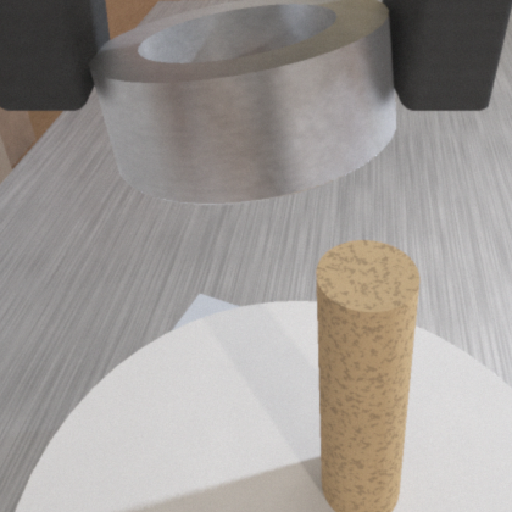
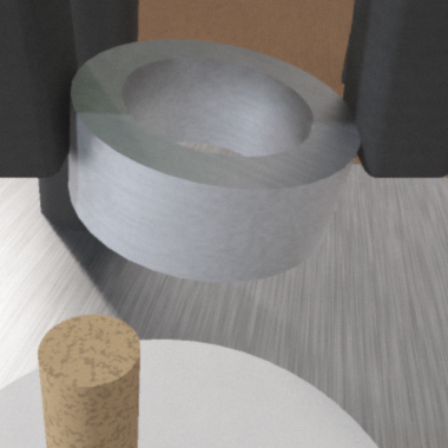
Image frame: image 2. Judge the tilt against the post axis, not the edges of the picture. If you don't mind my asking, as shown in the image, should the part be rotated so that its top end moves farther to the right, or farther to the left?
Its top end should move 4.3° farther to the left.
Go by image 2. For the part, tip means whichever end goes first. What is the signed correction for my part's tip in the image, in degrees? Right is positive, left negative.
4.3°
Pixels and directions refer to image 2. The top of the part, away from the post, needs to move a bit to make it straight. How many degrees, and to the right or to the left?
4.3° to the left
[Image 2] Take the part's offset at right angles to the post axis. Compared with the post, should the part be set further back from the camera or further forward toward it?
Further forward
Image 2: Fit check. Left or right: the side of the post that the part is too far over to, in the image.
Right
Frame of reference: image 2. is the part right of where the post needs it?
yes
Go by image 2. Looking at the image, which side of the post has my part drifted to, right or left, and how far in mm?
Right, 16.8 mm
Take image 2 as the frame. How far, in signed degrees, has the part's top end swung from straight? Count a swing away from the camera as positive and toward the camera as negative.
-7.8°
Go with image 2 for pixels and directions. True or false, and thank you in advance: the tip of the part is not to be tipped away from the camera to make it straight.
True
